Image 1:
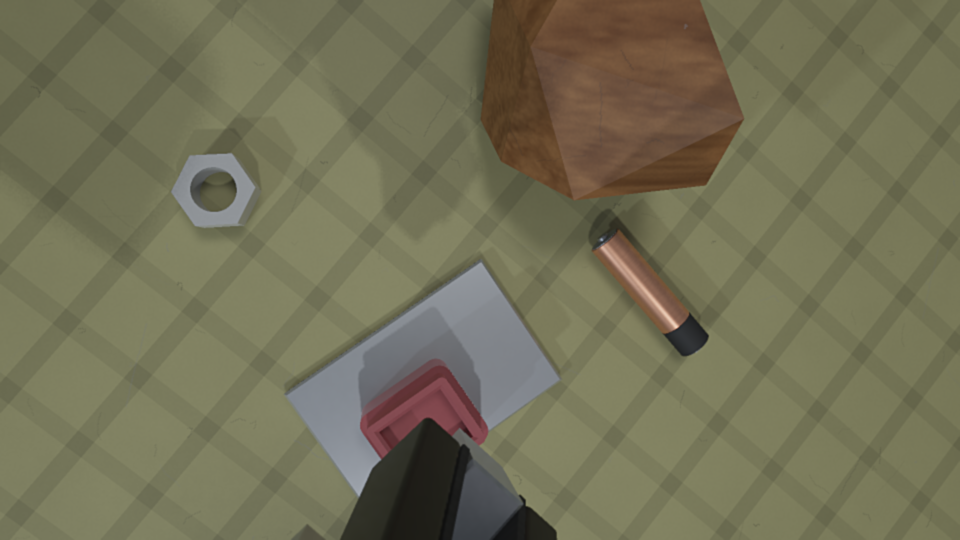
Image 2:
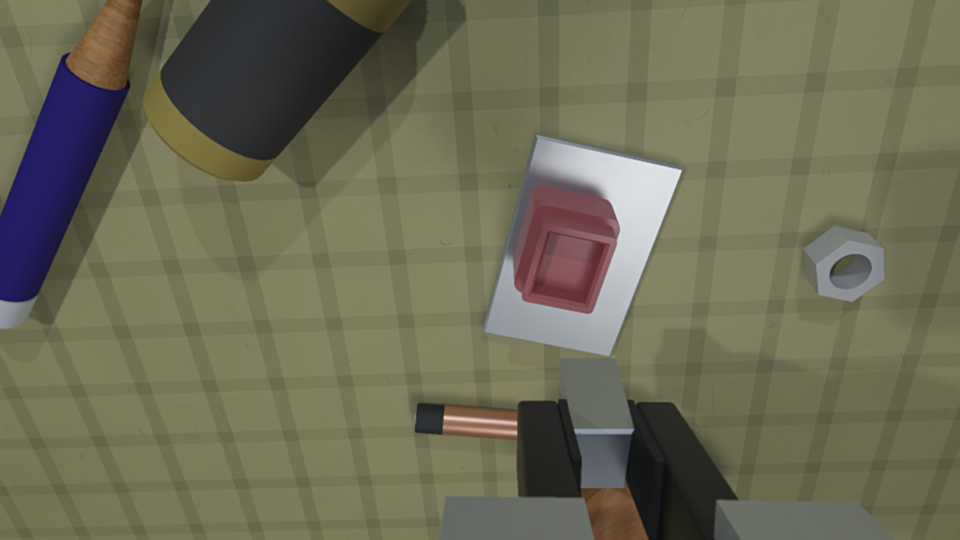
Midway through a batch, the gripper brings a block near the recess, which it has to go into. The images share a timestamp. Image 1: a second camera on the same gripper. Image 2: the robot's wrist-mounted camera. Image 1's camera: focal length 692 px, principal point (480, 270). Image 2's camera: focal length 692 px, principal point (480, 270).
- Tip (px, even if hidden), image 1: (454, 476)
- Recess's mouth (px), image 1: (426, 435)
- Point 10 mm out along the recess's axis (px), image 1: (429, 445)
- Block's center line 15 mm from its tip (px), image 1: (461, 501)
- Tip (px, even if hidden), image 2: (585, 384)
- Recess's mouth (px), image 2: (568, 270)
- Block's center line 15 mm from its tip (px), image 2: (594, 431)
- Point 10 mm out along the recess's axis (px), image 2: (572, 289)
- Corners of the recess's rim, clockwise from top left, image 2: (550, 234), (606, 246), (585, 305), (532, 294)
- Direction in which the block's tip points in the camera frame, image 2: [0.01, -0.49, 0.87]
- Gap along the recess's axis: 44.6 mm
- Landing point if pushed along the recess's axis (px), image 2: (567, 283)
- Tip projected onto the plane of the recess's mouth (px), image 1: (437, 424)

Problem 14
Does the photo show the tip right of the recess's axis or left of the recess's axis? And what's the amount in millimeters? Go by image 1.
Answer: 2.8 mm right

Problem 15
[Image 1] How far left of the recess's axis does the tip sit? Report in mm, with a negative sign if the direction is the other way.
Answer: -2.8

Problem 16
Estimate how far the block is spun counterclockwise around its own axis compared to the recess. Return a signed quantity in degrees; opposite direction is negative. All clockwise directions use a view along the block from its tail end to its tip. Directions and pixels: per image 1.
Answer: 12.7

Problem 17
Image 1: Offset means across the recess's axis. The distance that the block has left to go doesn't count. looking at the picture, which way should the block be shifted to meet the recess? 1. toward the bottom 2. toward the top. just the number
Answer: 1

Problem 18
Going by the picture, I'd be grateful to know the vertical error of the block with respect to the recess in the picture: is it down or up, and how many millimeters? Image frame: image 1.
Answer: Up, 2.7 mm

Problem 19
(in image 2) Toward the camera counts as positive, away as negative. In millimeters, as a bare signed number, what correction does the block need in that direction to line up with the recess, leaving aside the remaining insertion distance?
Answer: 3.8

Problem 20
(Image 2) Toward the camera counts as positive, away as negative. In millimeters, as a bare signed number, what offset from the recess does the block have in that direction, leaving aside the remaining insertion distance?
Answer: -3.8
